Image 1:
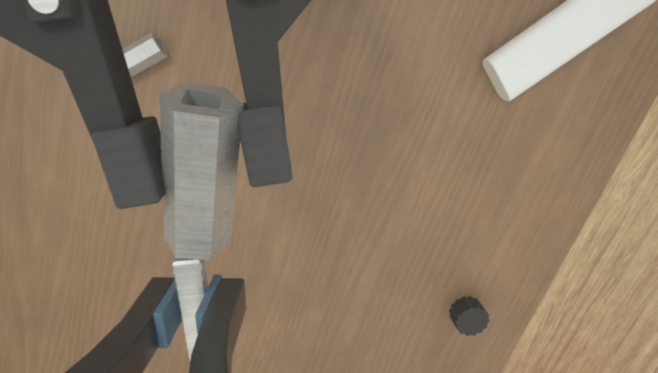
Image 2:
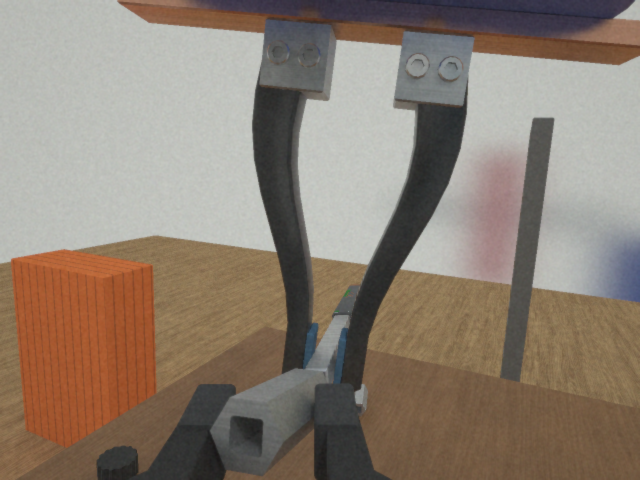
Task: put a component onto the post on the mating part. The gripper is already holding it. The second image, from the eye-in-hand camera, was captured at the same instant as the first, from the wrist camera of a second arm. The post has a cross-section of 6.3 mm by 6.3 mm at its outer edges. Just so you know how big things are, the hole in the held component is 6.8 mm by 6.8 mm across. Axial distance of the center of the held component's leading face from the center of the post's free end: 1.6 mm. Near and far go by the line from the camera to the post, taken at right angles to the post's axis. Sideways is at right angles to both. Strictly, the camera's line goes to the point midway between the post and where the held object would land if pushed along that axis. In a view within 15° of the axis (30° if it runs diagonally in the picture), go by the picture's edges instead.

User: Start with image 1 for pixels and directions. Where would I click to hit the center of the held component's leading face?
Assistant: (197, 239)
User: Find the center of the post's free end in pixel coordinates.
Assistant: (187, 253)
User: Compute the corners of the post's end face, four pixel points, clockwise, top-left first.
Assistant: (176, 247), (200, 245), (198, 259), (173, 262)
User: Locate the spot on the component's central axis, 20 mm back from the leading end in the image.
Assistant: (200, 170)
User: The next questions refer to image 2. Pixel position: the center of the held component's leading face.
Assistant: (307, 395)
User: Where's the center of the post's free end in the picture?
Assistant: (316, 381)
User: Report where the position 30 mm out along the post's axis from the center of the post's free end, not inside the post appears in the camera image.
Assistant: (292, 433)
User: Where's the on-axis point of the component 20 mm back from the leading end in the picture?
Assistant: (278, 414)
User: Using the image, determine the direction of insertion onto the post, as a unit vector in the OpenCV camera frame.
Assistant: [0.15, -0.03, 0.99]
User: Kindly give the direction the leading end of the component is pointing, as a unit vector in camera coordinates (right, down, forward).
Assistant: [0.30, 0.12, 0.95]
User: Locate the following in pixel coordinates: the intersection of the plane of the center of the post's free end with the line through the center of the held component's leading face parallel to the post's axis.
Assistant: (308, 392)
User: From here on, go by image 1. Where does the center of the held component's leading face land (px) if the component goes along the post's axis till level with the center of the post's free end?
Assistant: (198, 244)
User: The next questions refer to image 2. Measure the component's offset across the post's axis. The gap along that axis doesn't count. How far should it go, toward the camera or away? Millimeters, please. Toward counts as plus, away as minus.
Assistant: +4 mm
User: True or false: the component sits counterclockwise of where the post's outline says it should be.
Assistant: False.
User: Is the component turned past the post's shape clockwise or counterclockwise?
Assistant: clockwise
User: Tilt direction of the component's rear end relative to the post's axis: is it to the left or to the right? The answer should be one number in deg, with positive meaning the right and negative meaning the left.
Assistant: -12
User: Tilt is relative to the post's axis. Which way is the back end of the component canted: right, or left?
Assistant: It's canted left.
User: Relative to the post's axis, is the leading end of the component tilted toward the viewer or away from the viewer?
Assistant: Away
